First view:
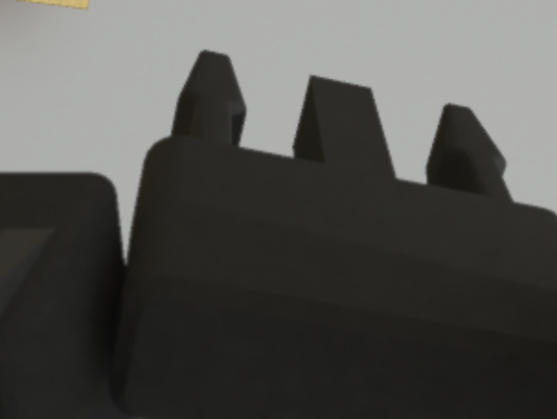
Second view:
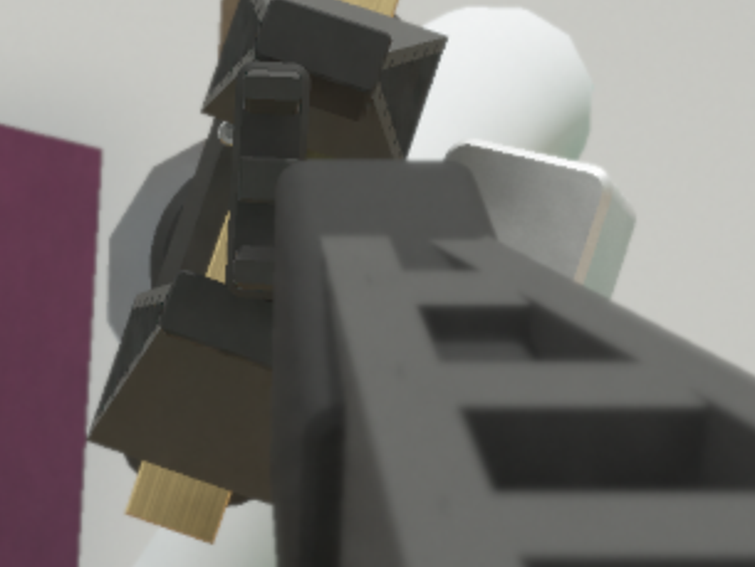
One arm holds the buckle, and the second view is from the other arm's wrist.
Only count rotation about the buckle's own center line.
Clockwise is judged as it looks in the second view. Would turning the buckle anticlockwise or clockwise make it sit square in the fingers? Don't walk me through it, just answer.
clockwise
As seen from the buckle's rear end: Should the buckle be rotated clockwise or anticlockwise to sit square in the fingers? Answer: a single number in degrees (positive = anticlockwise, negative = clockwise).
16
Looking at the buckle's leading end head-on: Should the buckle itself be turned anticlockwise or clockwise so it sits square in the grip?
clockwise
